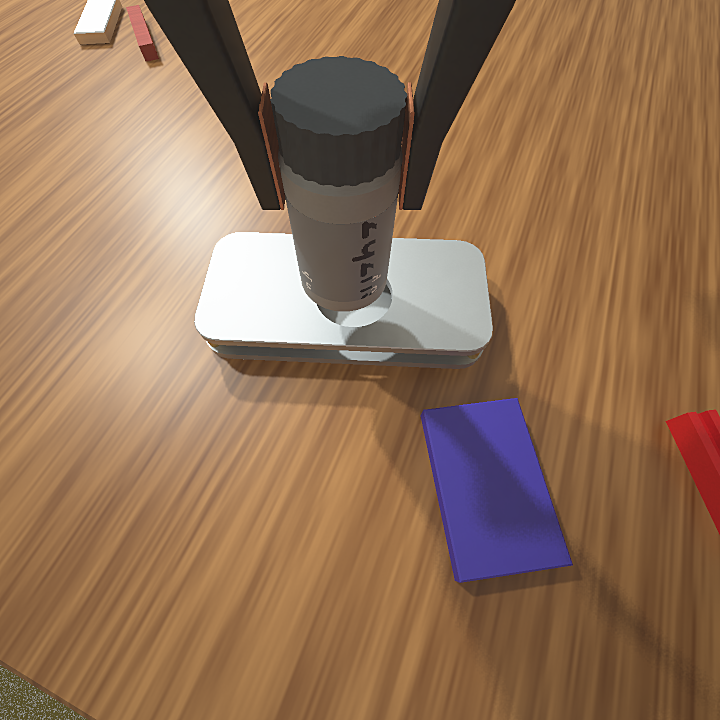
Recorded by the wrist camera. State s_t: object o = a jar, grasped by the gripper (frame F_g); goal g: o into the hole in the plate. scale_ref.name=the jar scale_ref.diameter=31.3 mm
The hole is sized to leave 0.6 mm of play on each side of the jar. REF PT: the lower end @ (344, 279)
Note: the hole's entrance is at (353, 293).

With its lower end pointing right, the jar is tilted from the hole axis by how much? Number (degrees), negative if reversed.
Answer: -1

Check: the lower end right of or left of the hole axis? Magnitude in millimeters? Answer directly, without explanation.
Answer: 3.5 mm left

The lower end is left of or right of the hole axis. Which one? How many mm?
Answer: 3.5 mm left

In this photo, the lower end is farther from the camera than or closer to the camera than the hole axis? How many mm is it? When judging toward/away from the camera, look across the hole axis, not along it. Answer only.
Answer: 6.0 mm closer

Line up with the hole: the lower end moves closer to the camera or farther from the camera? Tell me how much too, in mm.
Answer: 6.0 mm farther
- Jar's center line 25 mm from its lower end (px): (342, 227)
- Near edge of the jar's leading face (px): (345, 309)
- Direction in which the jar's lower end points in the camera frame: [-0.02, 0.45, 0.89]
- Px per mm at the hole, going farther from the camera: 2.0
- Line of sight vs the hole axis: 36°
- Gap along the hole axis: 17.5 mm
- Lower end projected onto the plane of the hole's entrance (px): (345, 305)
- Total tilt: 1°
